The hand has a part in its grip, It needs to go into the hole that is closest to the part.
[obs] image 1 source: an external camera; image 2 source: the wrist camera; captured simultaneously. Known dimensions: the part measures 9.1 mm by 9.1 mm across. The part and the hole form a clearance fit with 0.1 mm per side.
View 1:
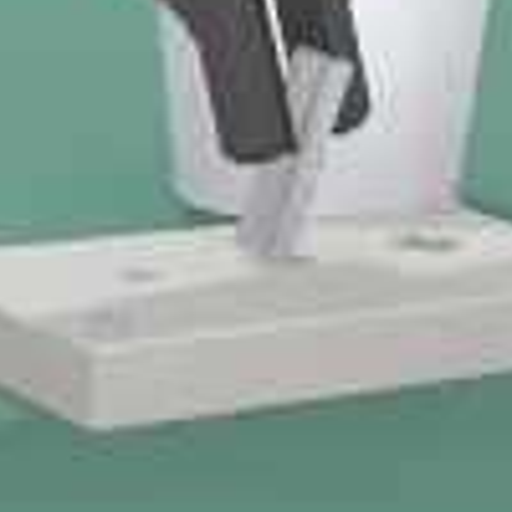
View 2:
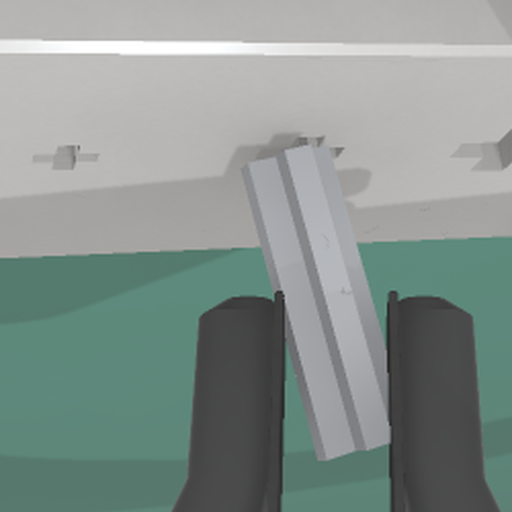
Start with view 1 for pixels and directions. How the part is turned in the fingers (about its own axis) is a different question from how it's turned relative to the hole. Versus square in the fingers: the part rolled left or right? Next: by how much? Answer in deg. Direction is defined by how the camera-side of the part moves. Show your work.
Across its tip, its midline runs from [237, 244] to [287, 251]
Square in the fingers, that would run from [244, 249] to [281, 247]
So it's rolled about 20° left
Answer: 20° left
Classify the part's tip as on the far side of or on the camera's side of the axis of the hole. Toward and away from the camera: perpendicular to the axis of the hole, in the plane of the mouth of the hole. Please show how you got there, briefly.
View 1: tip at [262, 248], hole at [286, 259]
View 2: tip at [284, 156], hole at [299, 153]
Let g be the gap along the axis, d the offset away from view 1's camera, and s the offset to the right in view 1
s ≈ -3.5 mm
In view 1 it looks 1.5 mm out along the axis: 0.98 g + 0.22 d = 1.5
In view 2 it looks -1.6 mm across the axis (right is positive): 0.77 d + 0.63 s = -1.6
Solving: g = 1.4 mm, d = 0.8 mm
Answer: far side
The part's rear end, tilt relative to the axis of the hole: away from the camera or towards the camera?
towards
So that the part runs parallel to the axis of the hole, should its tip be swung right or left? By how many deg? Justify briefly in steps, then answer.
Tip at [262, 248]
30 mm back along its center line: [323, 58]
If it were straight, that would be at [268, 47]
The difference has a component of 54.6 px right
At about 6.89 px/mm, that's 54.6 / 6.89 = 7.9 mm
Its rear end leans asin(7.9 / 30) = 15° that way, so its tip points left
Answer: 15° right
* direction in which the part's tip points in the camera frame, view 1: [-0.32, 0.92, 0.22]
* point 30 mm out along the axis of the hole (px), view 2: [337, 441]
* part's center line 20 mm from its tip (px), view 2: [336, 345]
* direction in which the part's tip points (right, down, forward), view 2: [-0.27, -0.93, 0.23]
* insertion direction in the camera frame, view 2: [-0.13, -0.88, 0.45]
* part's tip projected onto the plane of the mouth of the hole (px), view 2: [283, 144]
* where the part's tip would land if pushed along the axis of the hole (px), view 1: [262, 257]
